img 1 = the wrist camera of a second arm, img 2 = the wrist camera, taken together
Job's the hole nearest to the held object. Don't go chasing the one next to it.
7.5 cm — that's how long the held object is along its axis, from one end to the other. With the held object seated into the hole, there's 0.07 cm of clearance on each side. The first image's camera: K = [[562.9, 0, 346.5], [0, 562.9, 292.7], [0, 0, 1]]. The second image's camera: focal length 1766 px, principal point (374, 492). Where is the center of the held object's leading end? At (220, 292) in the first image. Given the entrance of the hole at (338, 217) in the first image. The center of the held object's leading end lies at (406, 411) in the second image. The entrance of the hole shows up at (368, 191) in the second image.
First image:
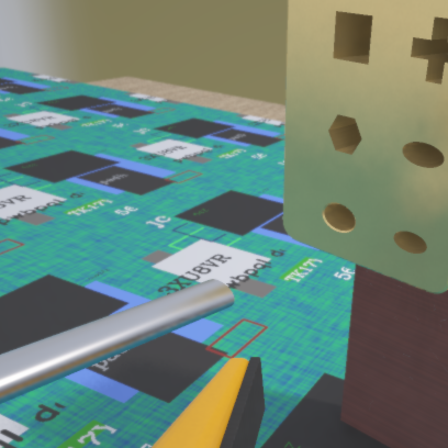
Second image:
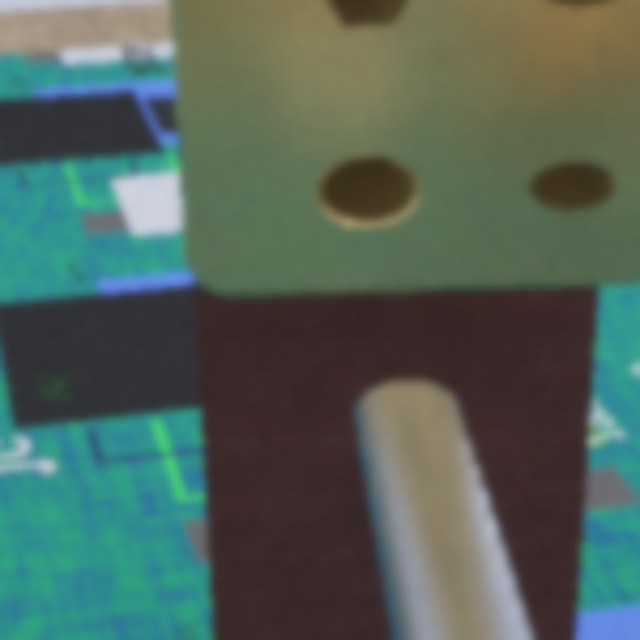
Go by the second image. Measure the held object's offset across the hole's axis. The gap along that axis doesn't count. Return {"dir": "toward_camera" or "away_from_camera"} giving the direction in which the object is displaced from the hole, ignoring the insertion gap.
{"dir": "away_from_camera"}
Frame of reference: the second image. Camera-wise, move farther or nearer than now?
Nearer
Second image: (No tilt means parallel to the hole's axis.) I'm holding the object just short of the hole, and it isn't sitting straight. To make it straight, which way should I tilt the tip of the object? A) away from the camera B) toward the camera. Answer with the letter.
B
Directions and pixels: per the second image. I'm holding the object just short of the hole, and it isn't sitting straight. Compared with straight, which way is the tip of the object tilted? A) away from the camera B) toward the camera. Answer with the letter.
A
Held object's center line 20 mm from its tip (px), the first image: (145, 322)
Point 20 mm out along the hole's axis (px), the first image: (292, 238)
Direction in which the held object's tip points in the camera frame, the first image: [0.57, -0.29, 0.77]
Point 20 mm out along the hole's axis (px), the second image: (382, 256)
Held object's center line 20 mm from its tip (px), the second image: (428, 502)
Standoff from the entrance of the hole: 44.9 mm
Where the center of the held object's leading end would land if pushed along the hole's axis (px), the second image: (369, 236)
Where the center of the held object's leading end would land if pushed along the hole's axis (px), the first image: (337, 235)
